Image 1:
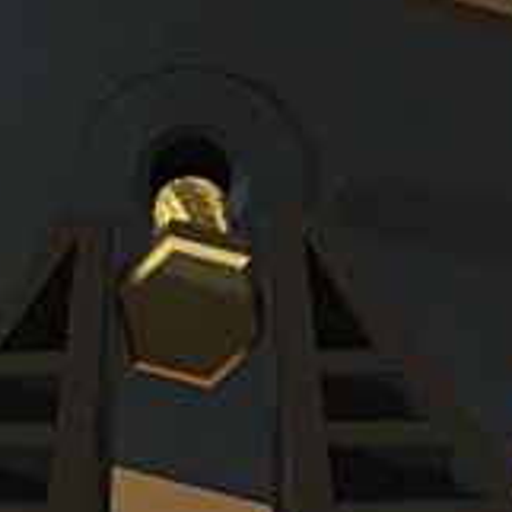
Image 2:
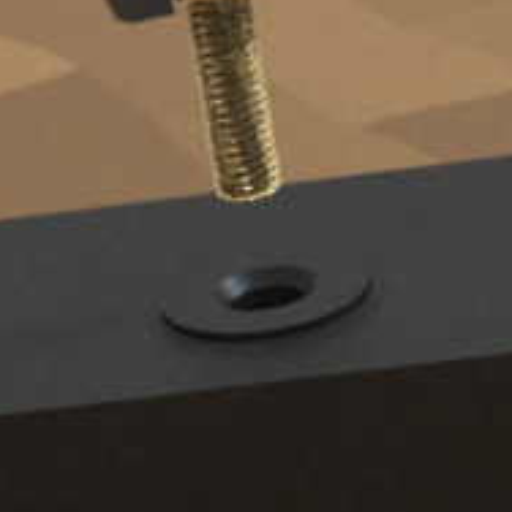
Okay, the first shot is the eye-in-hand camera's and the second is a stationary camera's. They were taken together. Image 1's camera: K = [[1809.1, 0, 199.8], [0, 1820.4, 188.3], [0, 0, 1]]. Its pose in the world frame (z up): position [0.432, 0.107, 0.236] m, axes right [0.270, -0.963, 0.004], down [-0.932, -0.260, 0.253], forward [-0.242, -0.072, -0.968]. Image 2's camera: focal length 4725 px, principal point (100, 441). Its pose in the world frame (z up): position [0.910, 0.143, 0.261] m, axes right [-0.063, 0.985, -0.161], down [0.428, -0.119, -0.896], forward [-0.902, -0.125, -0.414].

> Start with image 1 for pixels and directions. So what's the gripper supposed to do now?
It's lined up and straight, so guide it straight in.
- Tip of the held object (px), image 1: (191, 212)
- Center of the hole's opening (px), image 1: (191, 181)
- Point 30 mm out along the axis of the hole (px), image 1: (191, 258)
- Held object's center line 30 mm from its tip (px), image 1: (191, 300)
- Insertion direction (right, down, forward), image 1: [0.00, -0.25, 0.97]
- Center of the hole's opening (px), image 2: (265, 288)
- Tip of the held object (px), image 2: (249, 190)
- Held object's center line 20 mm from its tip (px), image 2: (224, 36)
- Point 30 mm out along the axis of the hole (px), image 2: (228, 60)
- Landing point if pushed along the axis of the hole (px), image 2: (265, 288)
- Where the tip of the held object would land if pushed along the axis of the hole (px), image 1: (191, 181)
